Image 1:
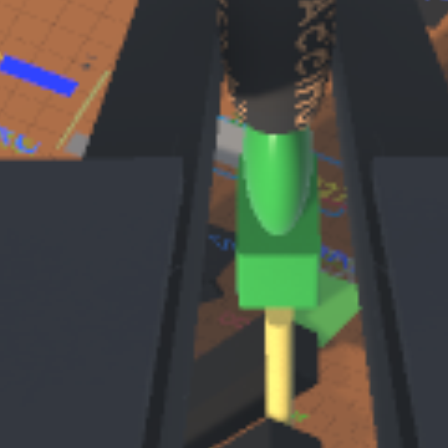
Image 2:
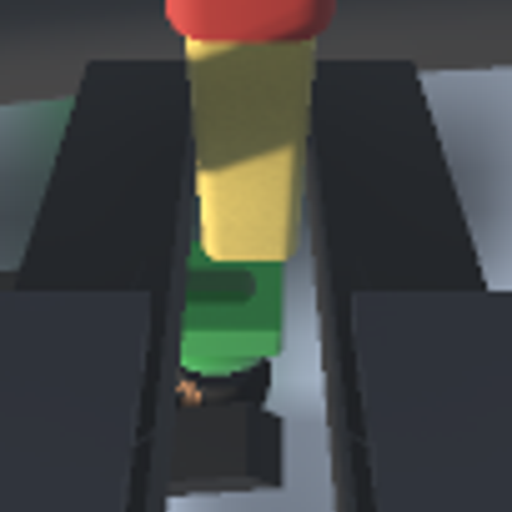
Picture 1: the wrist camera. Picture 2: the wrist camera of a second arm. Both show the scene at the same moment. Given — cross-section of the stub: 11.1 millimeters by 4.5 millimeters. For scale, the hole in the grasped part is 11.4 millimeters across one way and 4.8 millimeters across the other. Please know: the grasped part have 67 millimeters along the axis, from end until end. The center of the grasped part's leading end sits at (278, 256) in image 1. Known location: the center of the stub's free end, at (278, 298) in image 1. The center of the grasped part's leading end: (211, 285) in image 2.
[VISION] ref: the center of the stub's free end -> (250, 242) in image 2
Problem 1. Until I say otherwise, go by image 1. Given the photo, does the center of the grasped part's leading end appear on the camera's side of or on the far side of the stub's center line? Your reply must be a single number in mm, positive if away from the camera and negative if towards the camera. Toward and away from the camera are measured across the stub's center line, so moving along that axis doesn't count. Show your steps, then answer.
Image 1: leading end at (278, 256), stub at (278, 298)
Image 2: leading end at (211, 285), stub at (250, 242)
Let g be the gap along the axis, d the offset away from image 1's camera, and s the offset to the right in image 1
s ≈ 0.0 mm
In image 1 it looks 6.1 mm out along the axis: 0.55 g + 0.83 d = 6.1
In image 2 it looks -5.0 mm across the axis (right is positive): 1.0 d = -5.0
Solving: g = 18.6 mm, d = -5.0 mm
Answer: -5.0

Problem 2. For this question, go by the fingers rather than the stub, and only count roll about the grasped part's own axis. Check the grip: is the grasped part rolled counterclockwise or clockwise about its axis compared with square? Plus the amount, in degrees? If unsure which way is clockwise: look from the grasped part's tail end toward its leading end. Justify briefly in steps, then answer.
Across its leading end, its midline runs from (239, 256) to (317, 256)
Square in the fingers, that would run from (239, 256) to (317, 256)
So it's rolled about 0°
Answer: 0 degrees

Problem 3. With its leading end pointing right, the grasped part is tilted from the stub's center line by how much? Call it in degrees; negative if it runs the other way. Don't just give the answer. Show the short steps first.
Leading end at (278, 256)
50 mm back along its center line: (276, 19)
If it were straight, that would be at (276, 19)
The difference has a component of 0.1 px right
At about 7.94 px/mm, that's 0.1 / 7.94 = 0.0 mm
Its tail end leans asin(0.0 / 50) = 0° that way
Answer: 0
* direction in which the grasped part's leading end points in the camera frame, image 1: [0.02, 0.76, 0.65]
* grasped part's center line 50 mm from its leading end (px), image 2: (219, 373)
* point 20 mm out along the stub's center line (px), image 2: (250, 288)
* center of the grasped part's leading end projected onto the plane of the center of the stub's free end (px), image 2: (208, 242)
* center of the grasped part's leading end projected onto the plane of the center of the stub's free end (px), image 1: (278, 324)

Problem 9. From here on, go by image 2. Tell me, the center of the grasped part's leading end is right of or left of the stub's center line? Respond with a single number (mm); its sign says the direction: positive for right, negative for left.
-5.0
